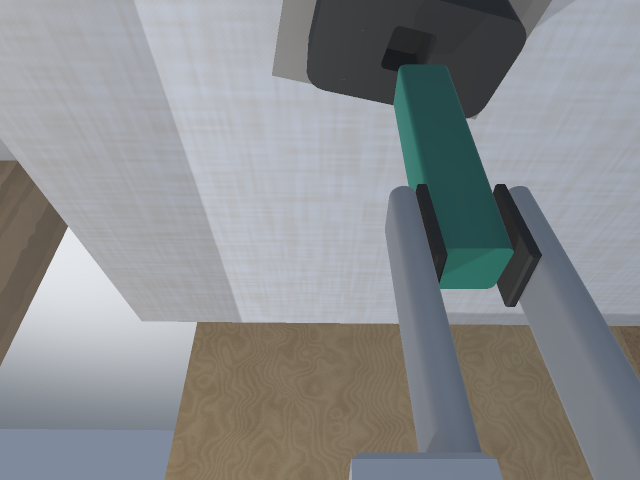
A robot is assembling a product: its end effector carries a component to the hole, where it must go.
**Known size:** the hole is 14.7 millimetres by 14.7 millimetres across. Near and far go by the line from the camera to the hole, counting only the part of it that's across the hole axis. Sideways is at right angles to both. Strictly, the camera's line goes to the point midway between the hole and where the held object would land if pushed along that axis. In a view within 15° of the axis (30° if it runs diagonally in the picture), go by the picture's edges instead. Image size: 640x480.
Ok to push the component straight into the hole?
Not yet. Twist the component 14° clockwise, as seen from its tail end. Move the component 0.9 mm left and 2.7 mm to the near side. Then guide it straight in.
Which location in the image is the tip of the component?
(419, 87)
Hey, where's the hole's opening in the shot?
(408, 52)
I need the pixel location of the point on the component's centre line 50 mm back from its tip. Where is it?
(451, 208)
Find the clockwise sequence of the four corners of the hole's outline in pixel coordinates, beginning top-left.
(395, 24), (439, 35), (420, 77), (379, 67)
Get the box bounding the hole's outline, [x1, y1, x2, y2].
[379, 24, 439, 77]
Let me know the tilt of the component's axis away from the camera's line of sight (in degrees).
34°
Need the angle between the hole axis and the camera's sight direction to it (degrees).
31°
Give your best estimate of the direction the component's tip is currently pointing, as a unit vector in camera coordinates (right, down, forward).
[0.00, -0.77, 0.64]
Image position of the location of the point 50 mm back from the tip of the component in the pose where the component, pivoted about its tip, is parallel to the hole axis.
(448, 213)
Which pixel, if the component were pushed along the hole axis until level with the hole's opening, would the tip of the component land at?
(413, 58)
